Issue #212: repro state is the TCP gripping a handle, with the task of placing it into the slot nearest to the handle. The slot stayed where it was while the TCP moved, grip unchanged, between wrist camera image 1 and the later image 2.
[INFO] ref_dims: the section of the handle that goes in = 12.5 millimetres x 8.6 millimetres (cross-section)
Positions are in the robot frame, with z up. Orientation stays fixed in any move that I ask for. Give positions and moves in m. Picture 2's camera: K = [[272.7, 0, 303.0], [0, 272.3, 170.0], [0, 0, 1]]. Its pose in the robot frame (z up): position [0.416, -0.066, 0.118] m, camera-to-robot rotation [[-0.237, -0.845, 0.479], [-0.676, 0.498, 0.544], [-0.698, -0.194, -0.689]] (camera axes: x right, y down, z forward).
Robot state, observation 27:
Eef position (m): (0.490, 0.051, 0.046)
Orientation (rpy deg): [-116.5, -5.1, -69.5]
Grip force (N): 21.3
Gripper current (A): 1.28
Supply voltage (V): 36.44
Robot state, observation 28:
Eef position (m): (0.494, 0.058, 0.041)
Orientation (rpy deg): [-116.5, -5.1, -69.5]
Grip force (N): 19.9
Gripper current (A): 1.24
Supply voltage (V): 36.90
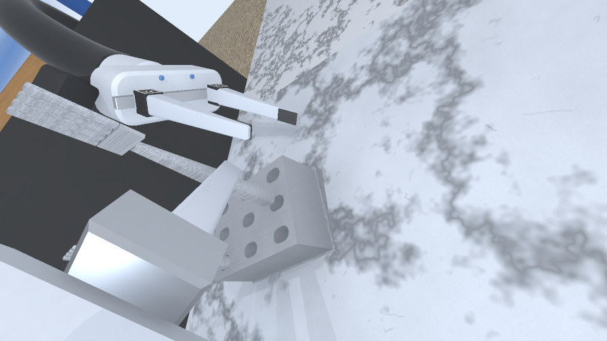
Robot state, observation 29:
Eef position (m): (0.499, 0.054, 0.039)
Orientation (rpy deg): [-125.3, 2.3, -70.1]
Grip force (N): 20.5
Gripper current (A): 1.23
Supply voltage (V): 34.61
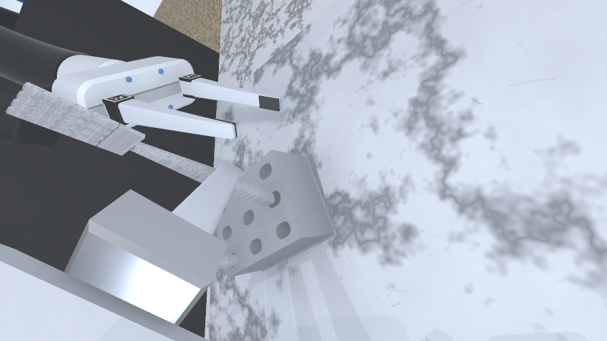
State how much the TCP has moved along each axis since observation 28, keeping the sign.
(0.005, -0.004, -0.002)
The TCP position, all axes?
(0.499, 0.054, 0.039)
